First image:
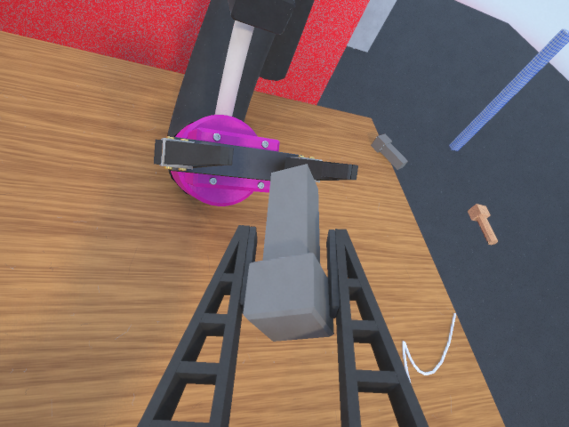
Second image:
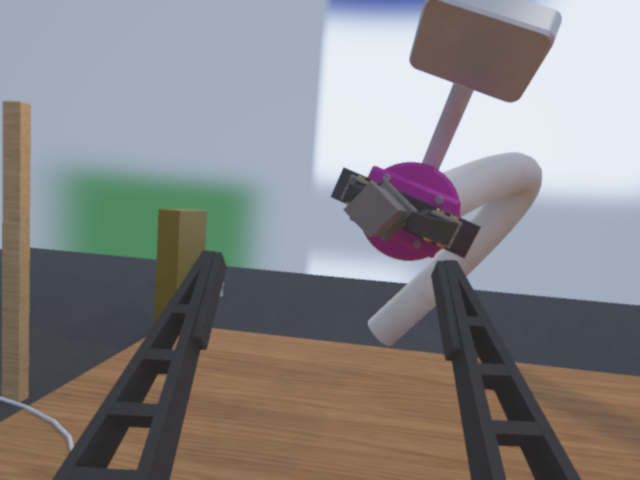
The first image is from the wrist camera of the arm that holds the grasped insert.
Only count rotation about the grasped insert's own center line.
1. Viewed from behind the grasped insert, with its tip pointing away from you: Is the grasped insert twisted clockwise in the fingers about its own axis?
no
